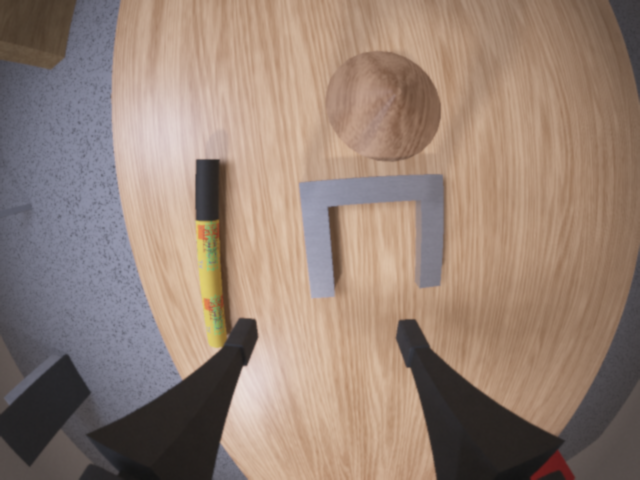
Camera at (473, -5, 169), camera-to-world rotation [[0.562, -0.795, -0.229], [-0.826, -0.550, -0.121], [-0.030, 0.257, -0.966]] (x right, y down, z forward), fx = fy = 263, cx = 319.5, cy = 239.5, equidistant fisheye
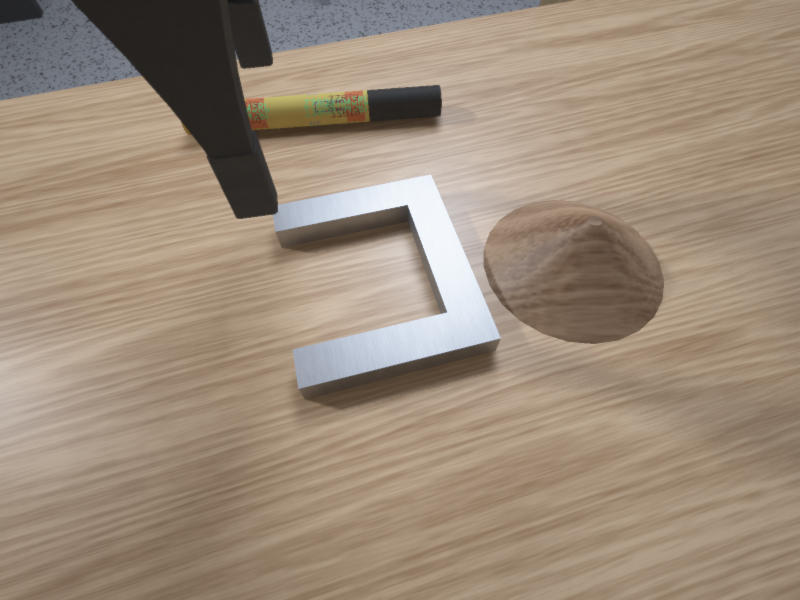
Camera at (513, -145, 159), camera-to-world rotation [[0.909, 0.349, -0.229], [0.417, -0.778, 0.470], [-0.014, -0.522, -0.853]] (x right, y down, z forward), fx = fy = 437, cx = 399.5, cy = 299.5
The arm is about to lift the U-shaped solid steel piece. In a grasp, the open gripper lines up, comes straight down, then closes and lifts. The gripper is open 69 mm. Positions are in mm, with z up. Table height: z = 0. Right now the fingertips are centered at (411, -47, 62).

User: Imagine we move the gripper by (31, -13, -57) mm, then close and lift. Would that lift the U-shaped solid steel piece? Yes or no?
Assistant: No
